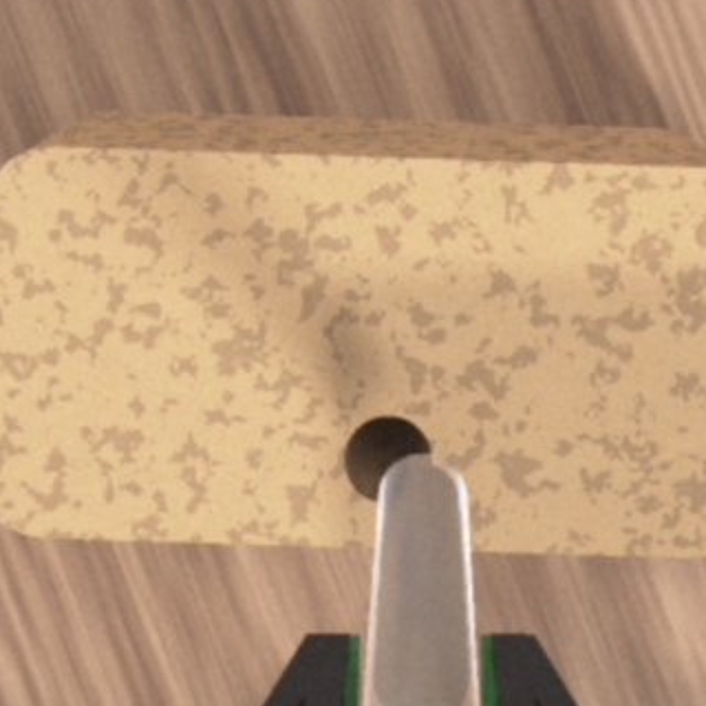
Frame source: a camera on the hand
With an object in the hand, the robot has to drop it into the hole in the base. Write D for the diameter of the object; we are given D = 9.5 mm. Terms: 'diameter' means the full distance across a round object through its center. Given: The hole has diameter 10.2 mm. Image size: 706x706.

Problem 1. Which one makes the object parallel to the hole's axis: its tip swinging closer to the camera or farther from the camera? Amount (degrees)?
Farther, 3.6°

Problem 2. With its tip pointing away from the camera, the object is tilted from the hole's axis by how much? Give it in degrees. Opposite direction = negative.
-3.6

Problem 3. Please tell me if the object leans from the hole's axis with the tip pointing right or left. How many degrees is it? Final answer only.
Right, 0.2°

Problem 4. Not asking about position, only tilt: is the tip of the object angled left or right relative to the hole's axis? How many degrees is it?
Right, 0.2°

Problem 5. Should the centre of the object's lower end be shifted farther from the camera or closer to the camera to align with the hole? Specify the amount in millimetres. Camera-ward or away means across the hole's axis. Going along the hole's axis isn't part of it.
Farther, 0.1 mm

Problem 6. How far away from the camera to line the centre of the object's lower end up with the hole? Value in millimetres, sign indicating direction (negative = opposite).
0.1

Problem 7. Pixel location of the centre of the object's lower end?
(422, 491)

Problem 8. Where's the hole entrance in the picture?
(388, 459)

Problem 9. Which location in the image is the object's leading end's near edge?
(423, 454)

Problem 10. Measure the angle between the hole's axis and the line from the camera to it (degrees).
24.6°

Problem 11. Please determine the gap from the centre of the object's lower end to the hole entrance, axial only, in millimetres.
7.8 mm

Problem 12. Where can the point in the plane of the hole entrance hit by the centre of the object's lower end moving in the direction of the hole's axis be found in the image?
(422, 459)

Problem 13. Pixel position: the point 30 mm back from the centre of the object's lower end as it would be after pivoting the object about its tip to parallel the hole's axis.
(422, 663)
